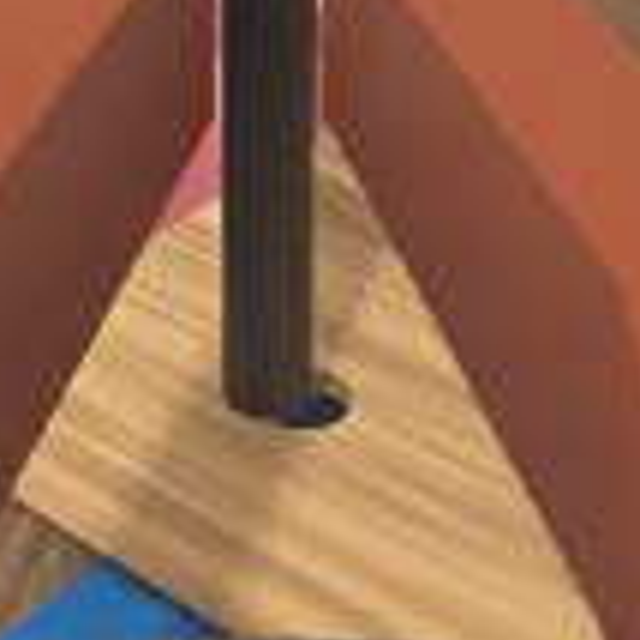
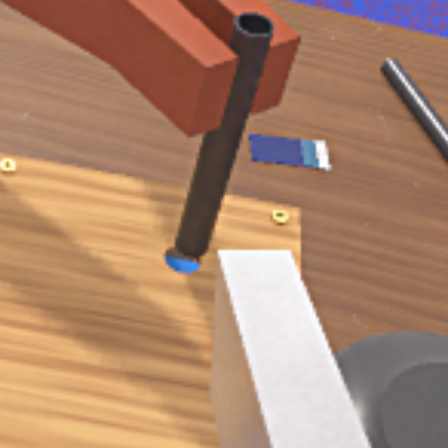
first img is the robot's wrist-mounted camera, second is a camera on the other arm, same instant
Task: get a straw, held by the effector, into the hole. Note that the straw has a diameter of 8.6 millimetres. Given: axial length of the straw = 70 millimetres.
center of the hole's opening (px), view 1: [304, 399]
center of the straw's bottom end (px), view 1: [267, 391]
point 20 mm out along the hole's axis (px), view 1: [306, 217]
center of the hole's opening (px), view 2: [182, 259]
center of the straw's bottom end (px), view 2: [191, 244]
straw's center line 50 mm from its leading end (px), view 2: [234, 95]
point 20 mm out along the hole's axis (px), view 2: [198, 204]
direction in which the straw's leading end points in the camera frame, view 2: [-0.11, 0.74, 0.66]
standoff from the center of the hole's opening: 2.1 mm
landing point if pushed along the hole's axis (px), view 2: [190, 250]
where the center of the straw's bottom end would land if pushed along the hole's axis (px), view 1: [267, 409]
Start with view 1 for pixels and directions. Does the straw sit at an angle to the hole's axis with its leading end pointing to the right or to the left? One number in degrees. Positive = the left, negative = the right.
0
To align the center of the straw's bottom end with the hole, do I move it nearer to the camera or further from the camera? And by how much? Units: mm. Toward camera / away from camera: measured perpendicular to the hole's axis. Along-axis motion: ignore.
further, 1.7 mm
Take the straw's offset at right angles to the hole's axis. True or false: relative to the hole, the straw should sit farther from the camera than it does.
True
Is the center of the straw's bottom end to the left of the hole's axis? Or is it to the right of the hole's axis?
left
